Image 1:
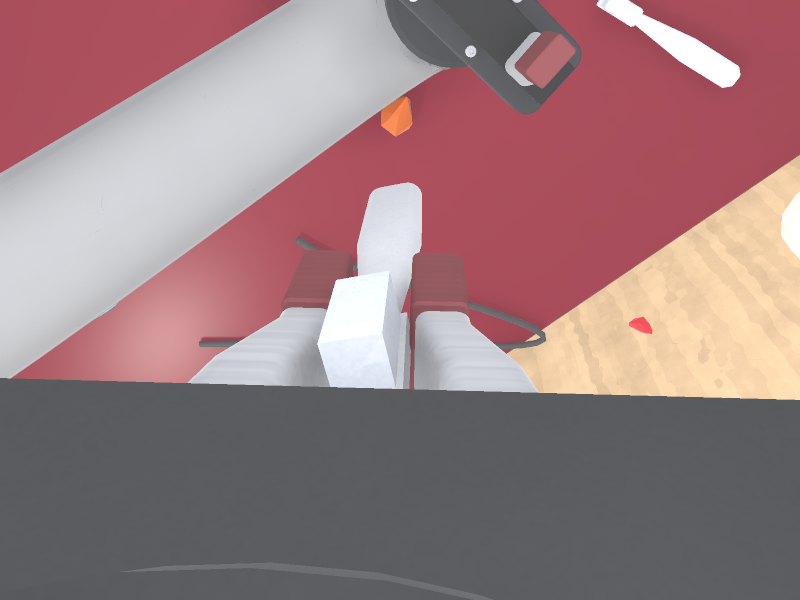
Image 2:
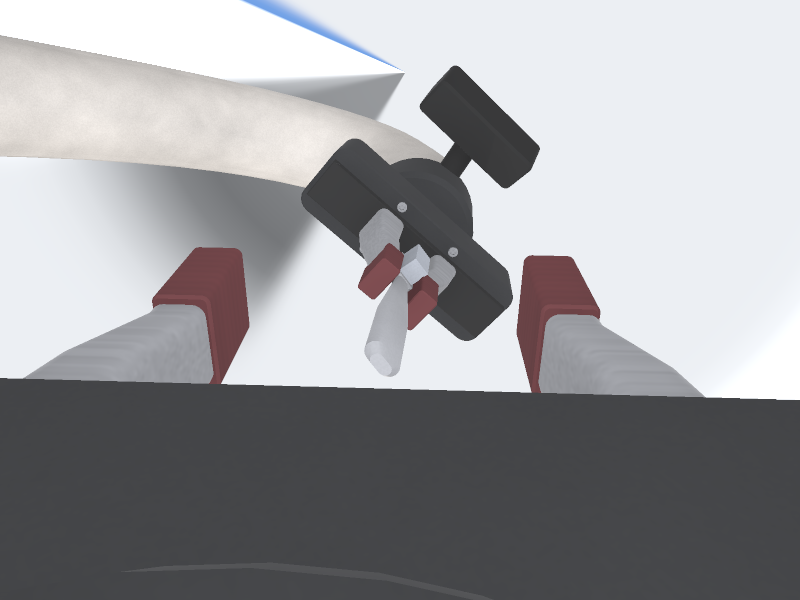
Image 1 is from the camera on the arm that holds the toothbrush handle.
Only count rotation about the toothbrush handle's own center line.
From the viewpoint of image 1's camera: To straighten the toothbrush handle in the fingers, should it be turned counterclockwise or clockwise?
Clockwise
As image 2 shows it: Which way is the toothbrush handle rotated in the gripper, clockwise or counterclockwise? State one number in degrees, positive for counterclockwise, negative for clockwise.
-12
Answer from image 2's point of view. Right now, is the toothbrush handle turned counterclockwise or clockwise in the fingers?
Clockwise
